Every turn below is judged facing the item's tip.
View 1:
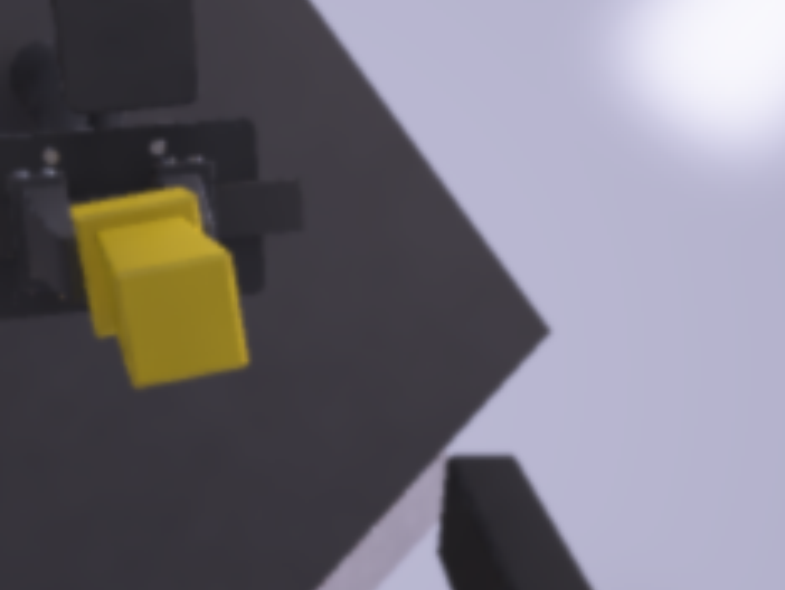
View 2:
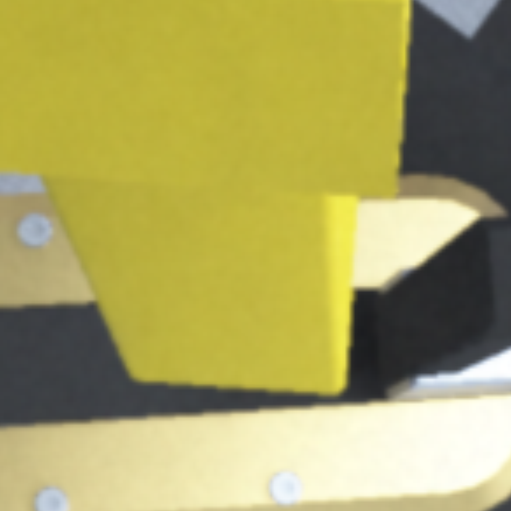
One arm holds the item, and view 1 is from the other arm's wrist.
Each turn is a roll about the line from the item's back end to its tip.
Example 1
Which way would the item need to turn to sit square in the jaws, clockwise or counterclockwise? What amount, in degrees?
clockwise, 5.1°
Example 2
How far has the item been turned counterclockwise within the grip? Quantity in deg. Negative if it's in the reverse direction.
5.1
